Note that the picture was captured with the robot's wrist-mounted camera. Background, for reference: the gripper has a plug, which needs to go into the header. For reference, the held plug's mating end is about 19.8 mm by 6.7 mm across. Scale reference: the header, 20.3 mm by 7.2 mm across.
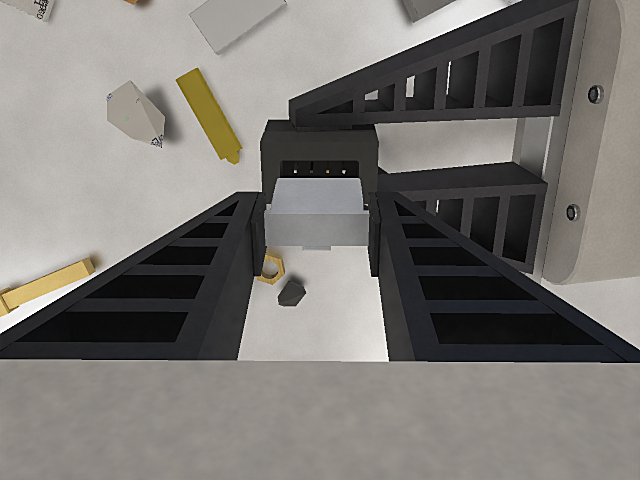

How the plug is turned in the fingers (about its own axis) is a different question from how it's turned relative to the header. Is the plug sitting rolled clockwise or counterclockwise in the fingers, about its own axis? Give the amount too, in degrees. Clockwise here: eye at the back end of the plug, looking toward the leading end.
0 deg
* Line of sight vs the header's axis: 19 deg
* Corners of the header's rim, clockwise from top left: (279, 160), (359, 160), (358, 187), (280, 186)
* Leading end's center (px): (318, 190)
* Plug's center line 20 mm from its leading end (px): (317, 224)

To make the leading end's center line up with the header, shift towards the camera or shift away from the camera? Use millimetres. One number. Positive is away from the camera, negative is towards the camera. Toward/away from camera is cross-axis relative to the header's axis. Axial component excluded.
-0.1
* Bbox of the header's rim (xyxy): [279, 160, 359, 187]
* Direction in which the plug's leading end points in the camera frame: [0.02, -0.43, 0.90]
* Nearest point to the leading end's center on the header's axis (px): (318, 190)
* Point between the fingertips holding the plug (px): (317, 217)
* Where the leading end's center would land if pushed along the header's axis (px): (319, 174)
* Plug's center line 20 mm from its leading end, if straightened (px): (317, 225)
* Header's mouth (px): (319, 173)
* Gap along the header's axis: 12.0 mm
